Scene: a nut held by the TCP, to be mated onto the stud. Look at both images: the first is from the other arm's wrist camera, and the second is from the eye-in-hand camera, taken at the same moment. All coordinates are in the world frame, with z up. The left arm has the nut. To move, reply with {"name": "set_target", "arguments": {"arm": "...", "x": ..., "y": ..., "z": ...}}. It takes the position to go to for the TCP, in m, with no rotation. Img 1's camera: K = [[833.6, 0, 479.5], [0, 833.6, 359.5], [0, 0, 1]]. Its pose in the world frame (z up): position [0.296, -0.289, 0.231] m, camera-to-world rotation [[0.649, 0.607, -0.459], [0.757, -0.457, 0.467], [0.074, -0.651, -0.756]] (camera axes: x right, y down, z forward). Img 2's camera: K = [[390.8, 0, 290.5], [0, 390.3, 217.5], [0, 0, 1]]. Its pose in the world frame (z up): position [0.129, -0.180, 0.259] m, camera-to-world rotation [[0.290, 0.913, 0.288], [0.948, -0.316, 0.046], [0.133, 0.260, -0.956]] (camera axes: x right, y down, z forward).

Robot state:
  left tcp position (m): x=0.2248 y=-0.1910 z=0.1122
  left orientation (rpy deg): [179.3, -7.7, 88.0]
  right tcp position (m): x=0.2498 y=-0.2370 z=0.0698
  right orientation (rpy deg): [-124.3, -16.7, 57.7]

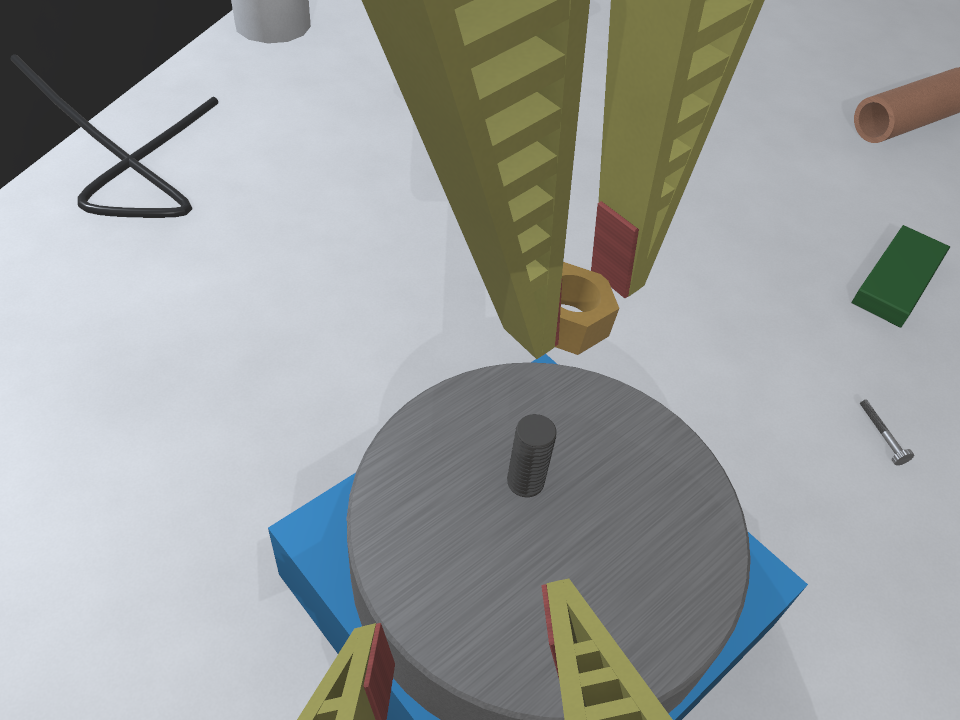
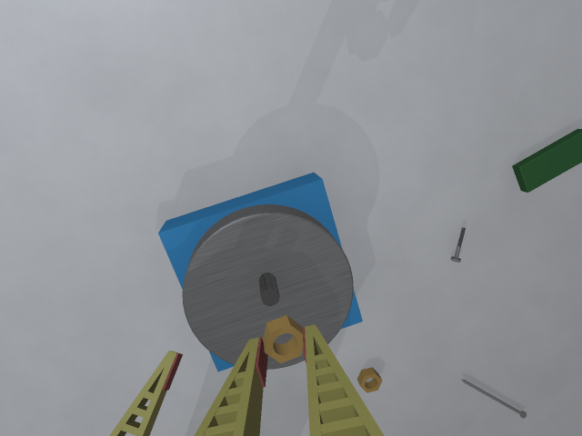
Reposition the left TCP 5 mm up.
{"name": "set_target", "arguments": {"arm": "left", "x": 0.2248, "y": -0.1910, "z": 0.1172}}
